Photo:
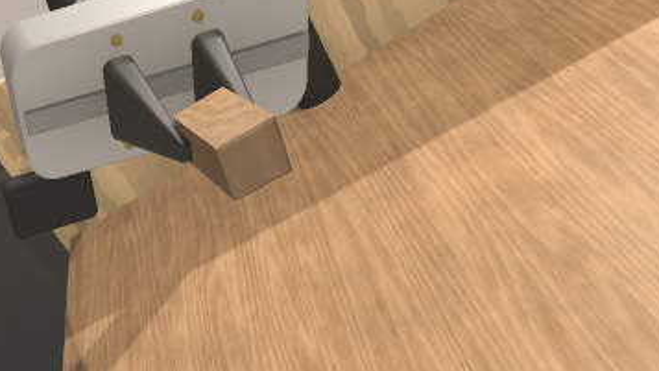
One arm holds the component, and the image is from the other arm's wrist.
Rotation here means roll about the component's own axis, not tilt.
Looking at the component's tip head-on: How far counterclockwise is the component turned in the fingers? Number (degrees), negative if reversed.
+15

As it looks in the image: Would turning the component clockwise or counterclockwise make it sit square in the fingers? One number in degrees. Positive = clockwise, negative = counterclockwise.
+15

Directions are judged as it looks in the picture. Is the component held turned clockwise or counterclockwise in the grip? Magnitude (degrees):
15 deg counterclockwise

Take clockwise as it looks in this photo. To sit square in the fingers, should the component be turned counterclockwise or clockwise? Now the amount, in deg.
15 deg clockwise
